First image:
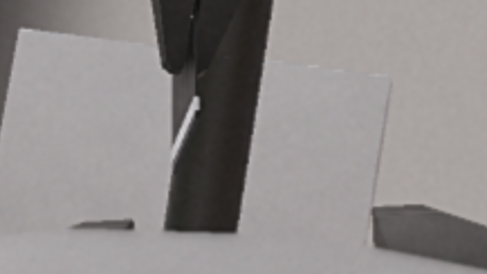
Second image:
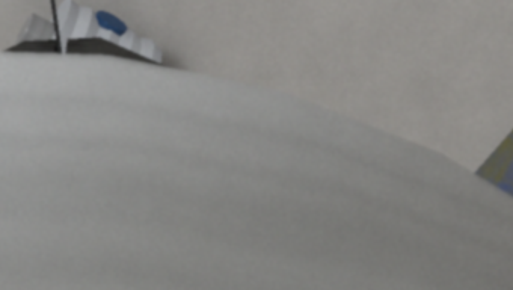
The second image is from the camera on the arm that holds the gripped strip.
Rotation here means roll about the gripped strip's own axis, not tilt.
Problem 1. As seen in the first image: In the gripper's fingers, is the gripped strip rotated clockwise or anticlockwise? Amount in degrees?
5 deg clockwise
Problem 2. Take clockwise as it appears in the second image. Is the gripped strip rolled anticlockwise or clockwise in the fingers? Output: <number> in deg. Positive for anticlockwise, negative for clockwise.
5
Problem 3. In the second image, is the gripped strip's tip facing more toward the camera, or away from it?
away
